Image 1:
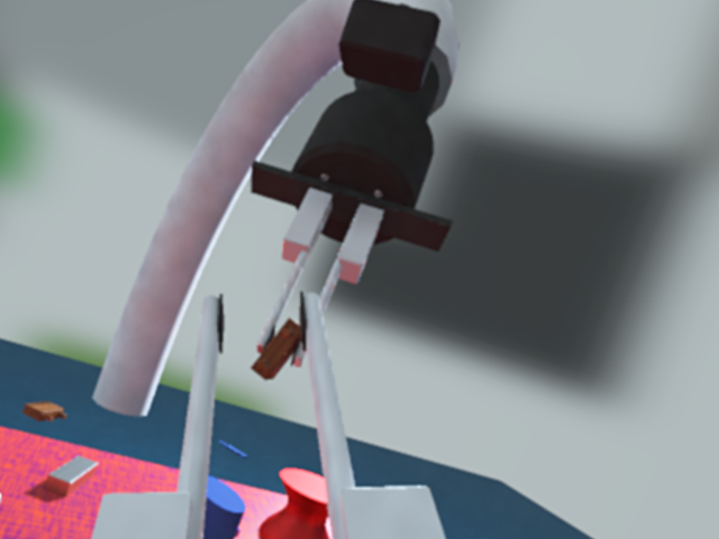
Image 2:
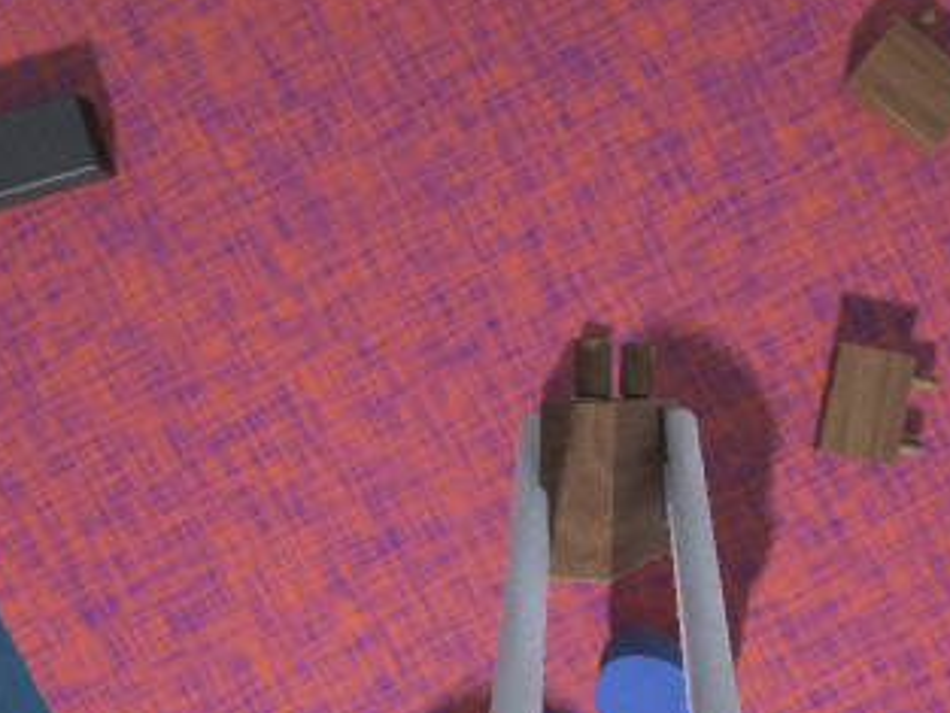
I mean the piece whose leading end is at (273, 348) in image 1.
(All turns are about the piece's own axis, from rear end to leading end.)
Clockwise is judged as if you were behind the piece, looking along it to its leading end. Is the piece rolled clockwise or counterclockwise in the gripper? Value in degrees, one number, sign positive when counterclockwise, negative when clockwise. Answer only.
18
